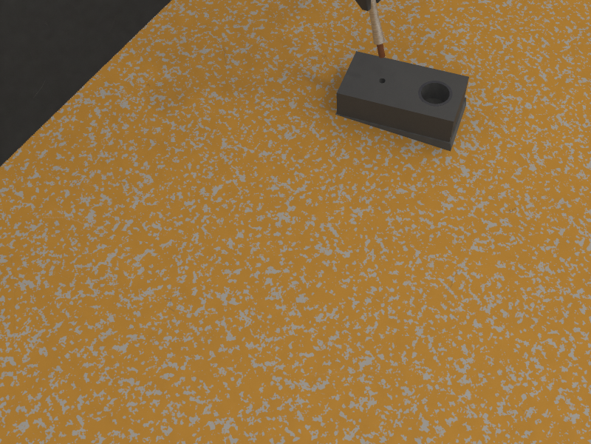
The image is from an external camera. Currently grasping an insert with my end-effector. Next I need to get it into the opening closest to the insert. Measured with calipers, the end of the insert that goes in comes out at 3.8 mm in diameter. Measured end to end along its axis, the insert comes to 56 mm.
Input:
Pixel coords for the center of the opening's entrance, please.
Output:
[382, 80]
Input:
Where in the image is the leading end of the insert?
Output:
[382, 56]
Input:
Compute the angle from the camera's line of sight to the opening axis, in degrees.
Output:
43.8 degrees
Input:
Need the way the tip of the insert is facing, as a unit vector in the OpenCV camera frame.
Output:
[0.25, 0.66, 0.71]
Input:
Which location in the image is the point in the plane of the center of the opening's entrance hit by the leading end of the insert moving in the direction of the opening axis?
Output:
[380, 82]
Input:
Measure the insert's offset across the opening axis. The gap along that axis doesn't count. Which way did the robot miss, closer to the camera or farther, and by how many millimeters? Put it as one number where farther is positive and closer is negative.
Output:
-1.5 mm
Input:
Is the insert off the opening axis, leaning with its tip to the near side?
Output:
Yes
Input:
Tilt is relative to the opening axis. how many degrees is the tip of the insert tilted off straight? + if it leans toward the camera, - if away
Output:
+9.3°
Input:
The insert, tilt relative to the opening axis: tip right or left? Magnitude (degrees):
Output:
Right, 12.1 degrees
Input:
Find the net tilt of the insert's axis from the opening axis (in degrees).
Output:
15.2 degrees
